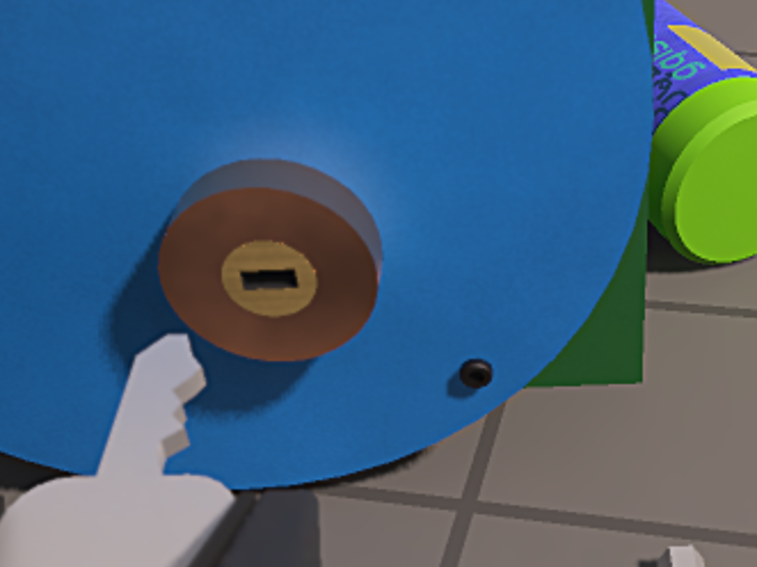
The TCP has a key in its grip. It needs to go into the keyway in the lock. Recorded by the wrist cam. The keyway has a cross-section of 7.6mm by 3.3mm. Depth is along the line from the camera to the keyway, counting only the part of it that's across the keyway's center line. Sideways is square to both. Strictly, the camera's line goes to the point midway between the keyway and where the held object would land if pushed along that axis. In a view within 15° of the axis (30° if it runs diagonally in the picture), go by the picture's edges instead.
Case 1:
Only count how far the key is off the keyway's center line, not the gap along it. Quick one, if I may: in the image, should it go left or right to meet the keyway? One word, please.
right

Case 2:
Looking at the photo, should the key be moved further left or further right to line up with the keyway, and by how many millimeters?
Further right, 8 mm

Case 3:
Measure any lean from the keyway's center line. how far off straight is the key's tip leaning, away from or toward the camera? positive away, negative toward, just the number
-3°

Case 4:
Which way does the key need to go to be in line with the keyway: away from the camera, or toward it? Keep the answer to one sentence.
It needs to go away from the camera.
